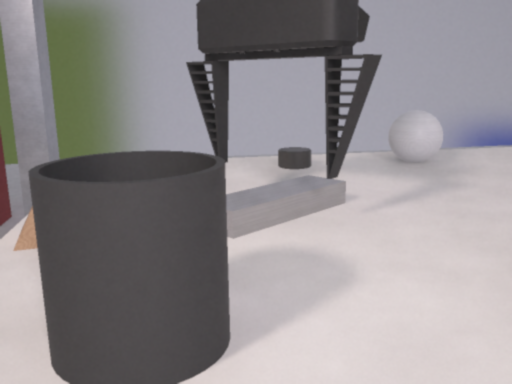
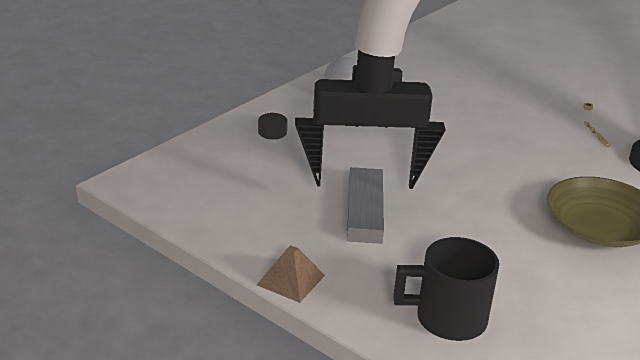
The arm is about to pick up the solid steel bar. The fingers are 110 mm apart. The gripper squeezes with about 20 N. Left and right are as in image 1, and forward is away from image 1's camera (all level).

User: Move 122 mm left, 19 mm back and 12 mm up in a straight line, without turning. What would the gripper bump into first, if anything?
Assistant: Nothing
